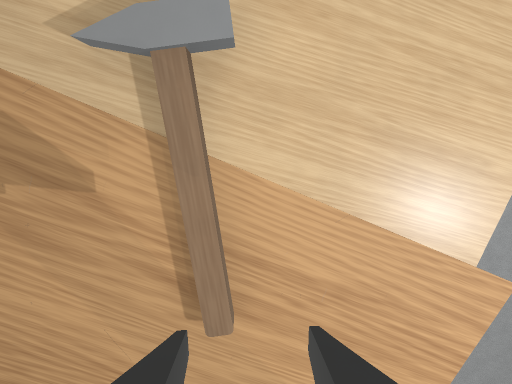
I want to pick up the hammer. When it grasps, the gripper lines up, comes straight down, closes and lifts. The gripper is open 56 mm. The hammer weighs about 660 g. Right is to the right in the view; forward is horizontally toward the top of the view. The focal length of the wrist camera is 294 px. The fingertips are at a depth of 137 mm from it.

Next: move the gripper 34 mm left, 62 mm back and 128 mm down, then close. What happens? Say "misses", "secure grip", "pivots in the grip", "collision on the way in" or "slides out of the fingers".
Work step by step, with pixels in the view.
Open fingertips: (180, 300) and (241, 299)
Their height above the table: 10 mm
Way in: clear.
The fingers overlap it by 11 mm from their tips.
Width at the pads: 27 mm
Once gripped, the pads press on it about 5° from head-on.
Weight: about 660 g
Center of mass: (175, 54), 213 mm horizontally from the middle of where it's gripped
That's more twist than the pads can resist.
Answer: pivots in the grip

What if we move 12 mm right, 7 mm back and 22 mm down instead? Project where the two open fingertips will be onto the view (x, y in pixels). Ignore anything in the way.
(218, 323) and (321, 320)
